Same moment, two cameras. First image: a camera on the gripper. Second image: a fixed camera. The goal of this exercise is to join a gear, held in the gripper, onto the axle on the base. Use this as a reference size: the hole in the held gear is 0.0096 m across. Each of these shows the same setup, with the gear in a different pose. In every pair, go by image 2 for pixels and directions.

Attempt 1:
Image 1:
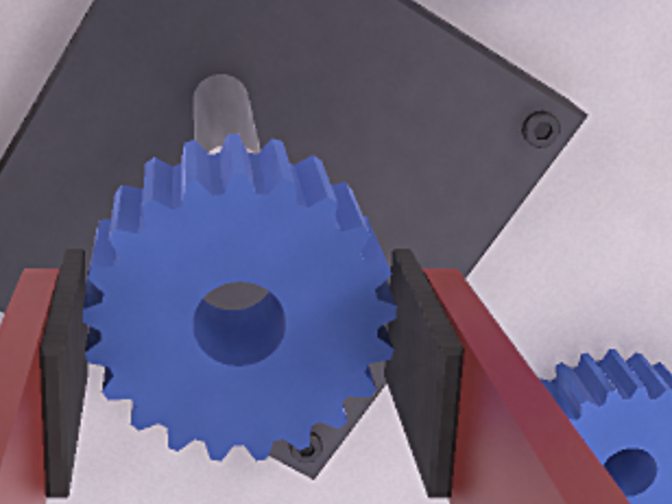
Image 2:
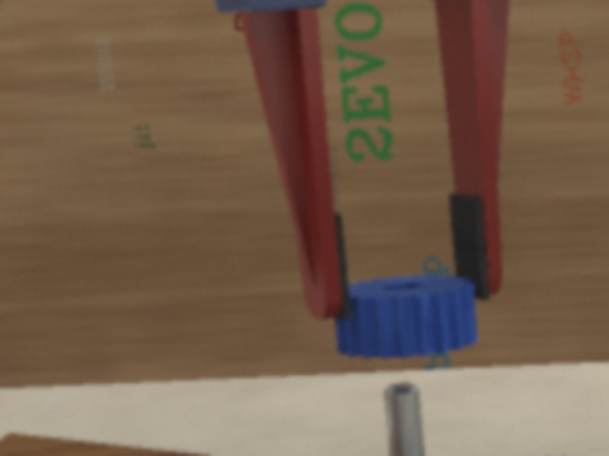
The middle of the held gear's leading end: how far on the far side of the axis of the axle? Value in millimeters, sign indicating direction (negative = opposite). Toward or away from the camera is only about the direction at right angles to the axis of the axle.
-6.8
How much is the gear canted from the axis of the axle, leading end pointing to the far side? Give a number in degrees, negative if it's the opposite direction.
0.1
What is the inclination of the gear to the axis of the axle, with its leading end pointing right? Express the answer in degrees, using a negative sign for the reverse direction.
-0.1
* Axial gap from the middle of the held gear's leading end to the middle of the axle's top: 10.9 mm

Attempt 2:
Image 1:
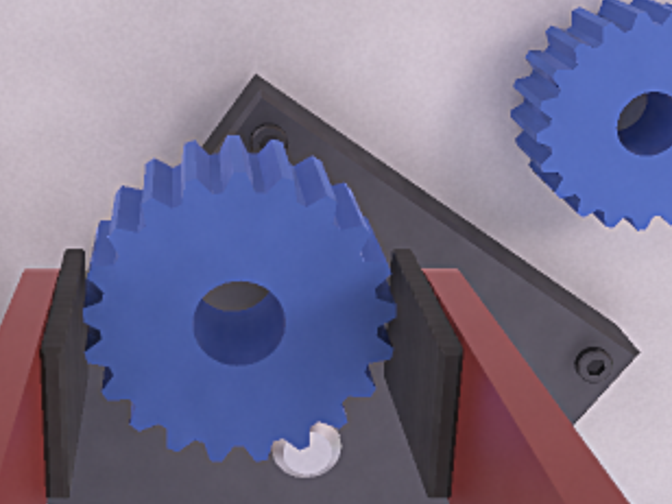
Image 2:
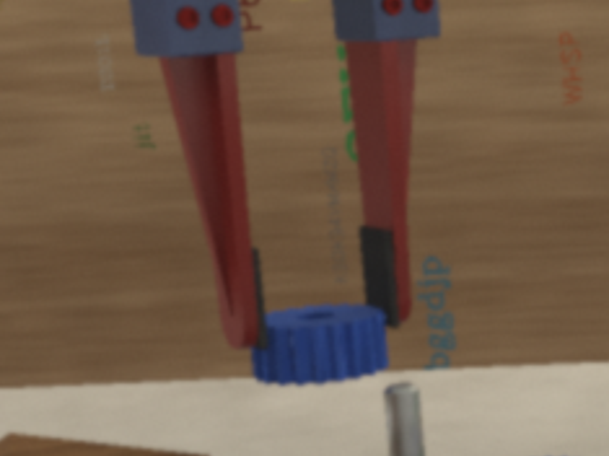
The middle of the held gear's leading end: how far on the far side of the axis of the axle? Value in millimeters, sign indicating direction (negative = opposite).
18.5
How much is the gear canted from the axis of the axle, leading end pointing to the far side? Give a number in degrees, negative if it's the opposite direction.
0.0
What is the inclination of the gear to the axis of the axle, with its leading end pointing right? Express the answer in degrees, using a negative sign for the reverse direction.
0.0
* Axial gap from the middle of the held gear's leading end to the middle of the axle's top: 1.5 mm

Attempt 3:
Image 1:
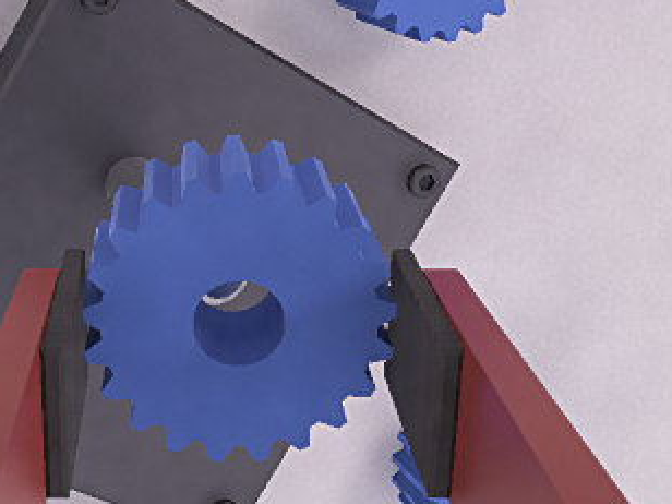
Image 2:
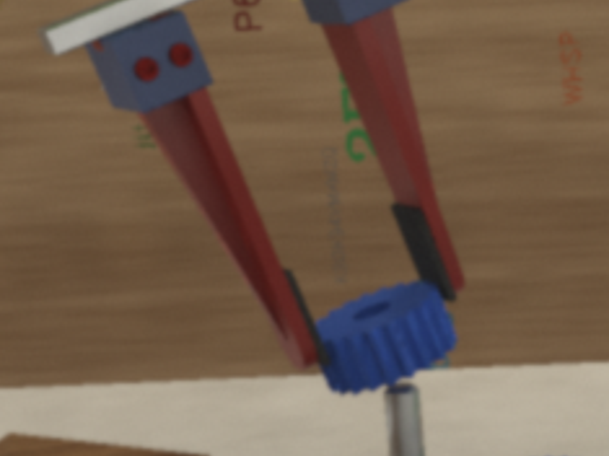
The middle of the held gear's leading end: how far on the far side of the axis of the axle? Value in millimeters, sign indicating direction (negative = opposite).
2.0
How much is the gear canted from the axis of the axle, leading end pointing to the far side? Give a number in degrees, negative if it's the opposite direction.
7.2
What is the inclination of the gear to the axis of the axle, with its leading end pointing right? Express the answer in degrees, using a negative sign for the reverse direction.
16.6
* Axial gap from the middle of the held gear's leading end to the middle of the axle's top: 5.2 mm
